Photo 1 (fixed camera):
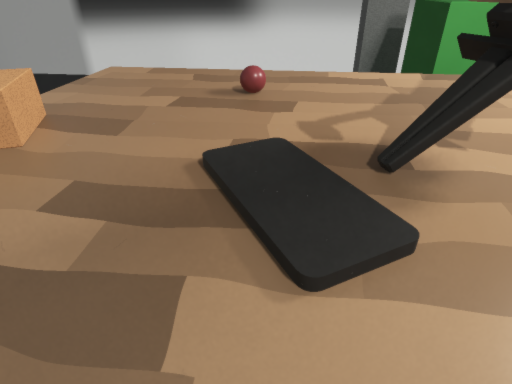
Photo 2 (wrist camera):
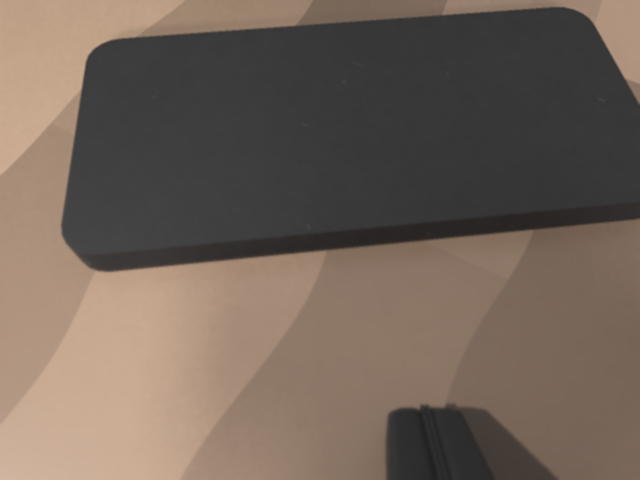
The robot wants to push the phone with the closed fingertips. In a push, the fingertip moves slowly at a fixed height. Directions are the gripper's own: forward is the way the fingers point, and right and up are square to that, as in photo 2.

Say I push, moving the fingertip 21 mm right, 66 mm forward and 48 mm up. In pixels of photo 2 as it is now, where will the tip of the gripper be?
(470, 118)

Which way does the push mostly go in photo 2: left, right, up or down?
up

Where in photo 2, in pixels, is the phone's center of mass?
(360, 122)

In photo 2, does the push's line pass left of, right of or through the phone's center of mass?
Right of it

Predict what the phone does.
It slides, and turns counterclockwise by about 25° (seen from above).
